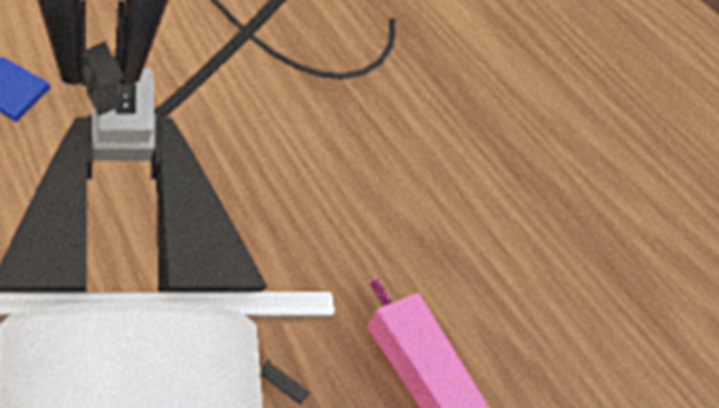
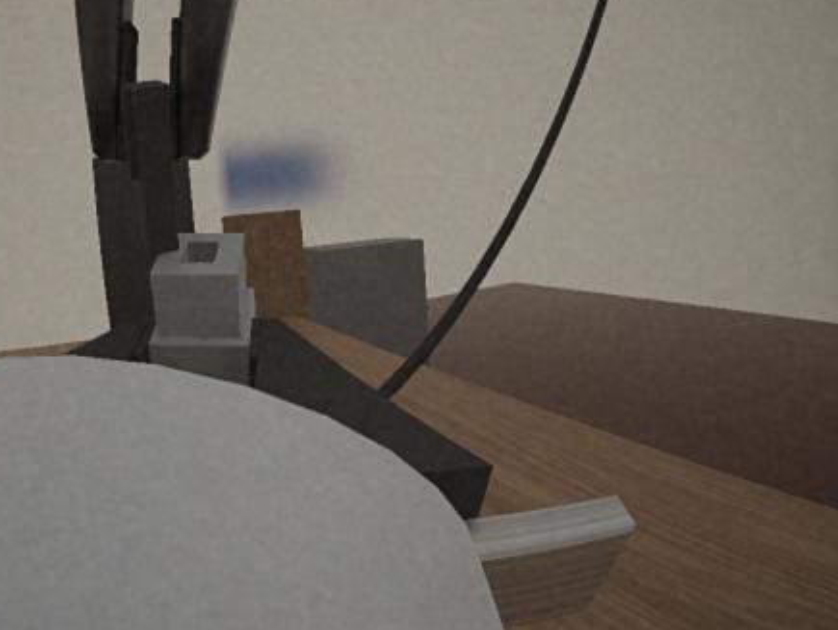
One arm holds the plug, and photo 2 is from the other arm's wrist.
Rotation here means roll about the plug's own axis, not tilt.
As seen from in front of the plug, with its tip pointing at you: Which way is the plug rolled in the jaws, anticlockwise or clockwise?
Clockwise
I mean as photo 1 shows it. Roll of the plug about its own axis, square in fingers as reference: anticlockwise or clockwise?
Anticlockwise
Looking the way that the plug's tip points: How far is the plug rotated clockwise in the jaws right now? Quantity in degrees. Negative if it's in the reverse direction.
-26
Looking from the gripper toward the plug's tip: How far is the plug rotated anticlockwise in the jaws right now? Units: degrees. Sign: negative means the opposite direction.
26
